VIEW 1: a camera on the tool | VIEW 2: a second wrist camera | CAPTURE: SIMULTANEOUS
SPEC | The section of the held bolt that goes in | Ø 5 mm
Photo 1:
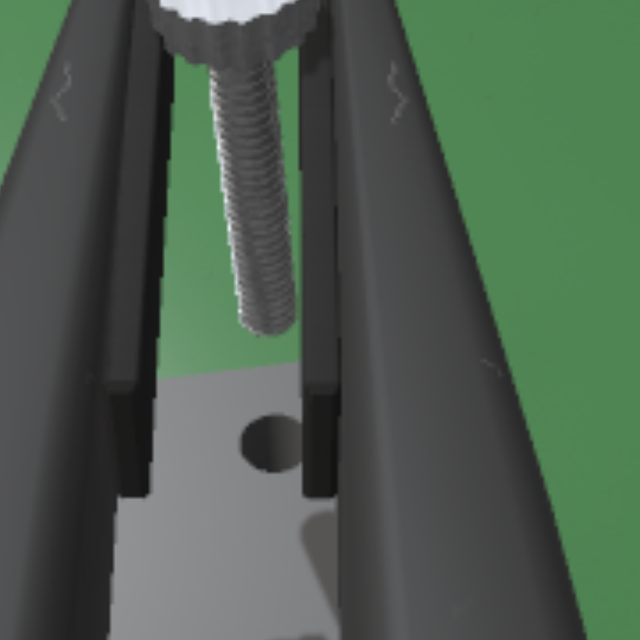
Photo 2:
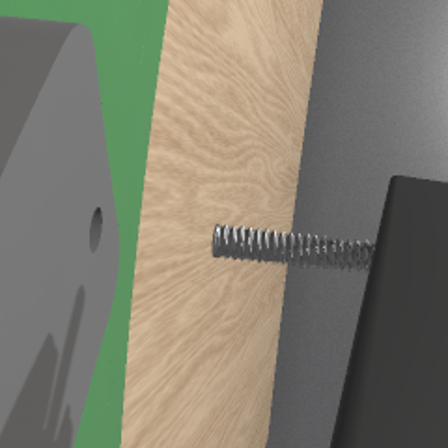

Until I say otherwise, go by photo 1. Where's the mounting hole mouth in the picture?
(275, 443)
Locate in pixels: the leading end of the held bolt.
(268, 315)
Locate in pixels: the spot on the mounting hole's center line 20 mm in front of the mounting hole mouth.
(267, 305)
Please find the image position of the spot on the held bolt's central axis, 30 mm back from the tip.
(240, 59)
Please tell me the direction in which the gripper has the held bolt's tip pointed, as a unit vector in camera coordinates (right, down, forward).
[0.06, 0.74, 0.66]
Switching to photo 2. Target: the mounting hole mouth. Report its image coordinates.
(95, 230)
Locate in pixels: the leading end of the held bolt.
(215, 240)
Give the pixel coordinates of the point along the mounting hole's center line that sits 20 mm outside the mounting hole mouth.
(233, 248)
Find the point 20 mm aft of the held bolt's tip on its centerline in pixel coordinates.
(356, 256)
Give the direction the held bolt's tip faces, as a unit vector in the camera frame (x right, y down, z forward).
[-0.99, -0.11, -0.07]
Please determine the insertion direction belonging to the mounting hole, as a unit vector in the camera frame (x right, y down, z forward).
[-0.99, -0.13, -0.10]
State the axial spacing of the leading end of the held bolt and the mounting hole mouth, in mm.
17.1 mm
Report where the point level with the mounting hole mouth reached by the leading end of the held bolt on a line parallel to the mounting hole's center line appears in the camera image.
(98, 224)
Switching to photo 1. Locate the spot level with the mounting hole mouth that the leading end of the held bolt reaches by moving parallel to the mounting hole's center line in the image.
(275, 432)
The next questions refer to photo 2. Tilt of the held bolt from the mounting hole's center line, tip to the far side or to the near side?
far side
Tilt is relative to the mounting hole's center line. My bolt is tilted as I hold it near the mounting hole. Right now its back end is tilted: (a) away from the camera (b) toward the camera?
b
